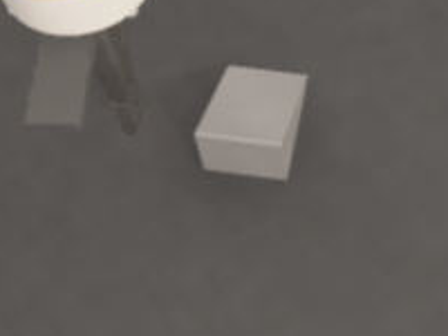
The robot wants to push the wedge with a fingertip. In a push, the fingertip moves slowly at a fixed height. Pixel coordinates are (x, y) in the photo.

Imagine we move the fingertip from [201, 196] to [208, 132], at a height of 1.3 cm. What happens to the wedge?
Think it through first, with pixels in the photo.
In the photo, it goes mostly up.
The center of mass is at [251, 125].
The push's line passes left of the center of mass.
Pushing up, left of the center of mass, turns it clockwise.
Answer: It slides, and turns clockwise by about 35° (seen from above).
